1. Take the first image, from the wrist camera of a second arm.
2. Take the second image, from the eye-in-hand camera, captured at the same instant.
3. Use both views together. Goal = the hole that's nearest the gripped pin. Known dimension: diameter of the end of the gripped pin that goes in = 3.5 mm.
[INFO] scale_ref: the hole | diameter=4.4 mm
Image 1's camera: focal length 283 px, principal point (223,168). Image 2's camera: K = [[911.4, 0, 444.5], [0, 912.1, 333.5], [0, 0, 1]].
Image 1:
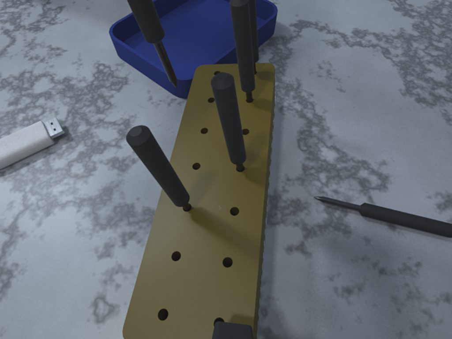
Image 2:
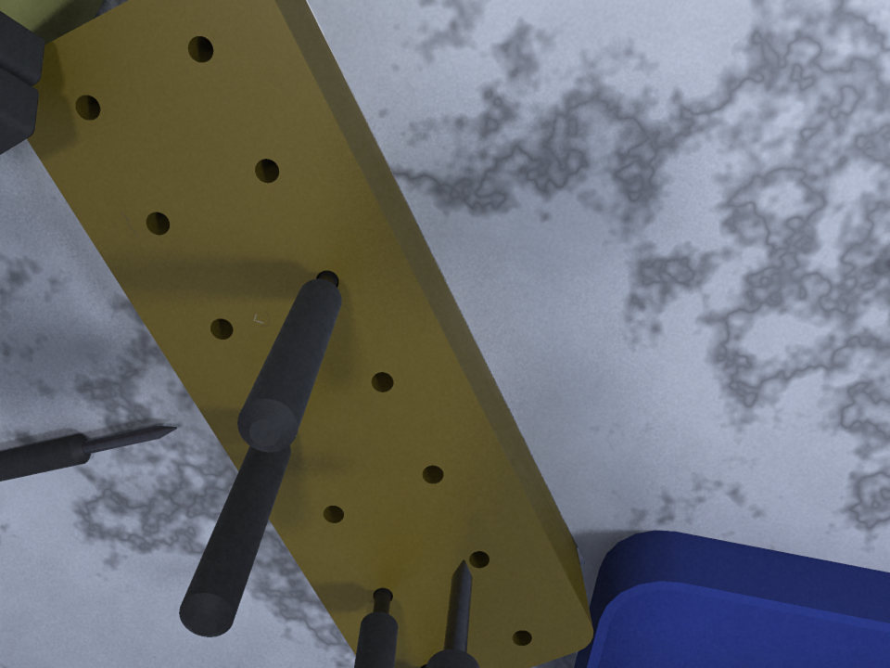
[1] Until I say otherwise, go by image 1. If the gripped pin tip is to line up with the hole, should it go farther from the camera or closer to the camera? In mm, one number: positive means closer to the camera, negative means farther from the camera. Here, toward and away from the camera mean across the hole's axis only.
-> 3.6
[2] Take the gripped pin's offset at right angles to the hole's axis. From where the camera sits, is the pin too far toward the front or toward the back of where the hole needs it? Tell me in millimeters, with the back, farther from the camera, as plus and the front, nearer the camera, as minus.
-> +3.6 mm
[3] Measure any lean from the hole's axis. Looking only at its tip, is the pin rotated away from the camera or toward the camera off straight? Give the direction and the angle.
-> Away from the camera, 5°
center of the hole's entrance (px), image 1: (204,130)
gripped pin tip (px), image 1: (176,87)
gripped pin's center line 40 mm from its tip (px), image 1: (143,8)
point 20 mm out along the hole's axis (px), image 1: (195,106)
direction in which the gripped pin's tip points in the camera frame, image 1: [0.14, 0.43, 0.89]
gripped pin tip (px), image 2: (463,561)
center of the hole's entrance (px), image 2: (432,474)
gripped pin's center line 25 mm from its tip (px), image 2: (454,655)
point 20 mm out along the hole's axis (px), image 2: (429,530)
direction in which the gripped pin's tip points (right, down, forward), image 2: [0.07, -0.32, 0.94]
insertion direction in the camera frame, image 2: [0.02, -0.38, 0.92]
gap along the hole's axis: 32.3 mm
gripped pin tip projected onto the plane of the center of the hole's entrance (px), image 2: (463,465)
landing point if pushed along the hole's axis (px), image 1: (193,129)
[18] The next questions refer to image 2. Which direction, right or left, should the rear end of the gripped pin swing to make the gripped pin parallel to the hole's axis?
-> right
